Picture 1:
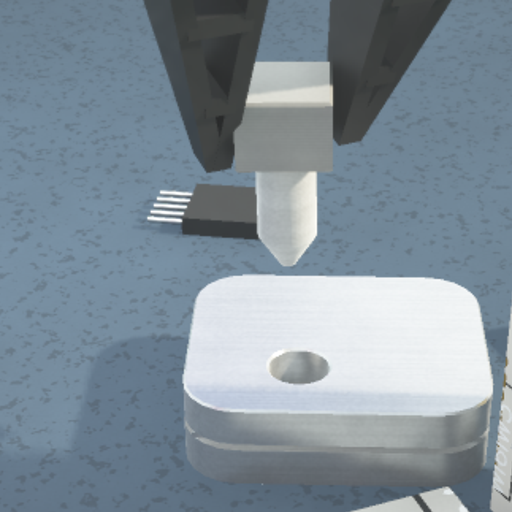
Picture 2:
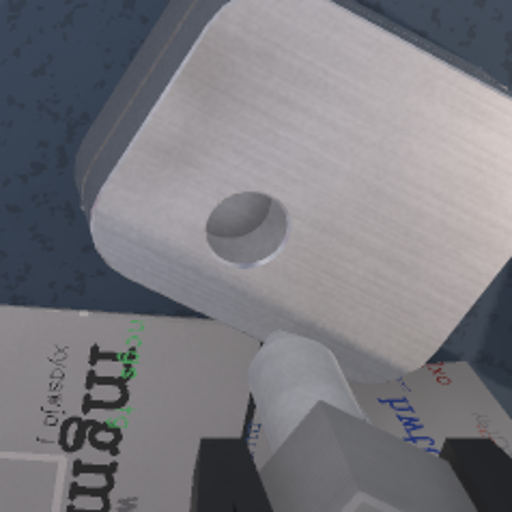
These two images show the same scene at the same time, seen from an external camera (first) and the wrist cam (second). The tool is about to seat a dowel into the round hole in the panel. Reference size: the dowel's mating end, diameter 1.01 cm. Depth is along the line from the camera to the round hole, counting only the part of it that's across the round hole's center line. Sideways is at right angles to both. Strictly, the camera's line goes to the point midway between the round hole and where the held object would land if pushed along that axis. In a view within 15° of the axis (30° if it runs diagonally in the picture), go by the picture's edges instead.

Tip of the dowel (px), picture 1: (288, 262)
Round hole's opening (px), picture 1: (299, 365)
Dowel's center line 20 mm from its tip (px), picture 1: (285, 160)
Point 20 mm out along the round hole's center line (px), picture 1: (300, 271)
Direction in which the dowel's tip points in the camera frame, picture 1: [0.02, 0.81, 0.58]
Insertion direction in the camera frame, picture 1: [0.00, 0.85, 0.53]
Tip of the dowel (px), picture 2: (278, 339)
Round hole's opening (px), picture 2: (247, 230)
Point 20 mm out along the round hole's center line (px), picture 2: (296, 314)
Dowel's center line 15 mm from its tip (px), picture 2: (316, 431)
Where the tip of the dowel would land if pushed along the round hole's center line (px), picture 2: (224, 238)
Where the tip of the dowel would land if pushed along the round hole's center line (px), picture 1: (287, 372)
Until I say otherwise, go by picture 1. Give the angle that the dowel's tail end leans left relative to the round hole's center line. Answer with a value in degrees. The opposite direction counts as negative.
1.3
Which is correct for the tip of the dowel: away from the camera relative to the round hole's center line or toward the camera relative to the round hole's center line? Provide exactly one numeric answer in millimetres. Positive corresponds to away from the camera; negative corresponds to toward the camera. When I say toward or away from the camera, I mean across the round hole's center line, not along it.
-2.5
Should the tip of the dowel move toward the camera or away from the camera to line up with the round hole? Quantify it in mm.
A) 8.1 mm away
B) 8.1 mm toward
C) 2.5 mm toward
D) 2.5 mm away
D
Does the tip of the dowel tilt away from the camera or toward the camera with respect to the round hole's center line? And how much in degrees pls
Away, 3.6°
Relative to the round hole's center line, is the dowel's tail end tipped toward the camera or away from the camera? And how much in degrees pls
Toward, 3.6°
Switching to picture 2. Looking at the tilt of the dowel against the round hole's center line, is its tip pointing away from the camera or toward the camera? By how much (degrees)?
Toward, 0.9°
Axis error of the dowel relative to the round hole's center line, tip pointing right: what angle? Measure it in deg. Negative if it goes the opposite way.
3.7
